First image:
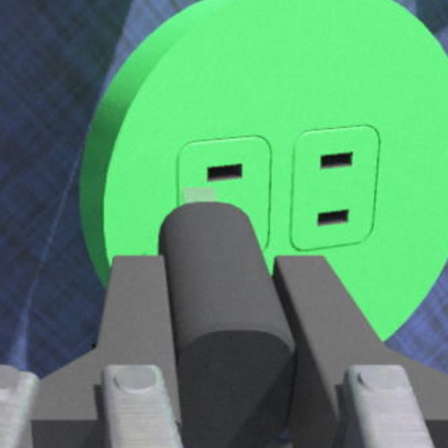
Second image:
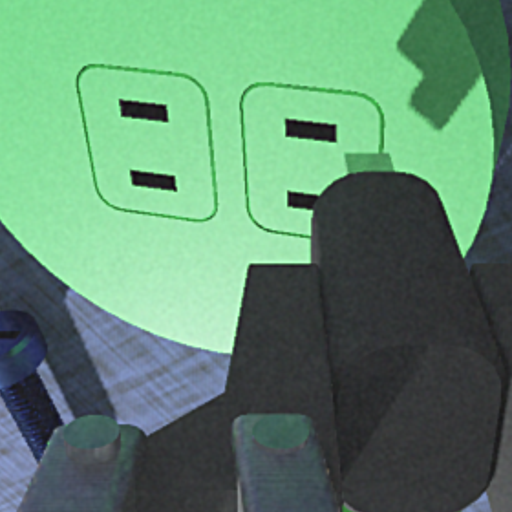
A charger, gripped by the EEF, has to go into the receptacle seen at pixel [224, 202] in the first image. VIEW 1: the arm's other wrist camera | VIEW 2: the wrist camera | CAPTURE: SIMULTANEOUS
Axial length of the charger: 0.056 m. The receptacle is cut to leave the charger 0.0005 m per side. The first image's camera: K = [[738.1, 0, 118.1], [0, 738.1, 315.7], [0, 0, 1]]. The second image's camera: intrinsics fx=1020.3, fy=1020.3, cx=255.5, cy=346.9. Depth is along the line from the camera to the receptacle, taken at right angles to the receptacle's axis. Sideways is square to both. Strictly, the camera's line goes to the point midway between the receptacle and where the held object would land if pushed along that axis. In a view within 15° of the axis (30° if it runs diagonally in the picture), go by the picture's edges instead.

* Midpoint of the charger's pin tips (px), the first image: [195, 219]
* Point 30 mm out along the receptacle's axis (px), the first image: [296, 236]
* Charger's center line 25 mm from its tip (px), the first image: [208, 281]
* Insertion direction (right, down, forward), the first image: [-0.29, -0.34, 0.90]
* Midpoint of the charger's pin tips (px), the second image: [363, 198]
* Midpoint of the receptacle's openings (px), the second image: [311, 167]
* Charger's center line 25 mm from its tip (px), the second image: [381, 282]
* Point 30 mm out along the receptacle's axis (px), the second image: [253, 291]
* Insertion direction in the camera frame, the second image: [0.29, -0.66, 0.69]
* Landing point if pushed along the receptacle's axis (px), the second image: [374, 170]
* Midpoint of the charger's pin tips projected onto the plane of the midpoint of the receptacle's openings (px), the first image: [182, 211]
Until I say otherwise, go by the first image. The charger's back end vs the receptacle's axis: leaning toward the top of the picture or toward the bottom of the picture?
Down
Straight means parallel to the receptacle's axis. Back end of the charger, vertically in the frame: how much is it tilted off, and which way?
18°, down
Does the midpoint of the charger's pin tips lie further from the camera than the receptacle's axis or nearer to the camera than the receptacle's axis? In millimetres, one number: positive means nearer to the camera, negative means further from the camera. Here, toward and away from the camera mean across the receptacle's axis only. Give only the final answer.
+8
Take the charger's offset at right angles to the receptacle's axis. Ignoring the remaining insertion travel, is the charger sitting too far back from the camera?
No.
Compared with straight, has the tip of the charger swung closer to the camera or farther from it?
farther
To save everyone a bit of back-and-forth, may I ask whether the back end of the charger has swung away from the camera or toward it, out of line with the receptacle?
Toward
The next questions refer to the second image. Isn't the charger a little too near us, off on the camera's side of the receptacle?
Yes
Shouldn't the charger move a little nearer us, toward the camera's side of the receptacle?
No
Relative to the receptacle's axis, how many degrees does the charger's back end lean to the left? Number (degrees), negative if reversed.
-13
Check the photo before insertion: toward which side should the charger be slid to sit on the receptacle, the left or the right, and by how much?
The left, 9 mm
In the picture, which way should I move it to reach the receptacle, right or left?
left
